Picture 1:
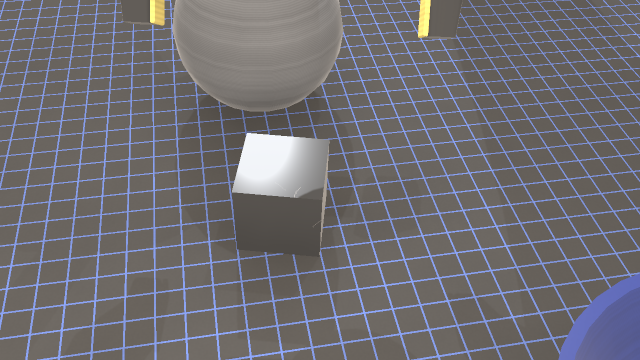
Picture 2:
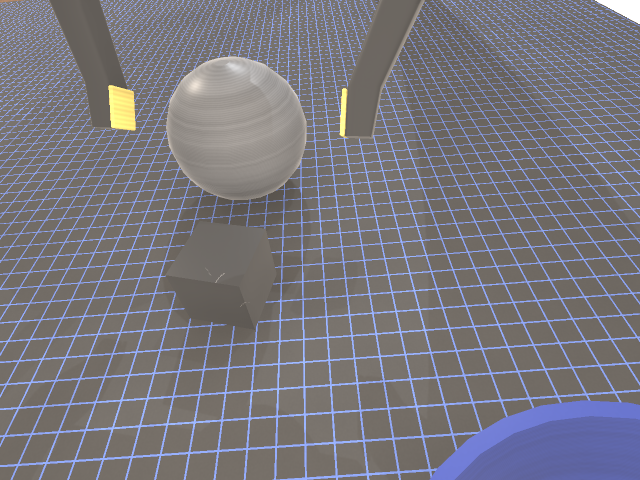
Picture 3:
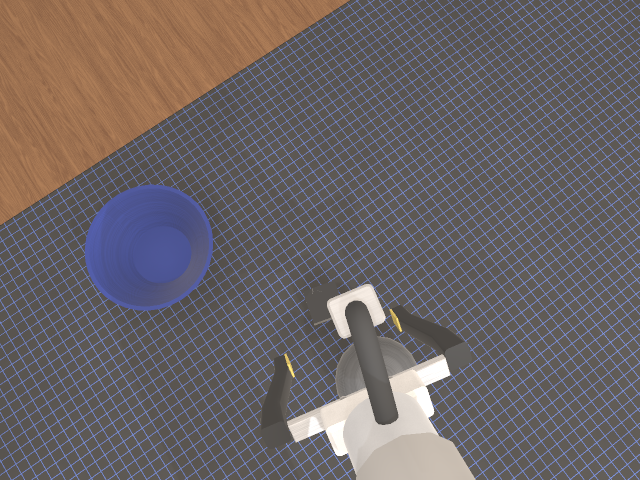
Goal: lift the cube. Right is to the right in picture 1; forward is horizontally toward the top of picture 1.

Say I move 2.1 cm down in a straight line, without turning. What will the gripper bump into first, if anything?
Nothing
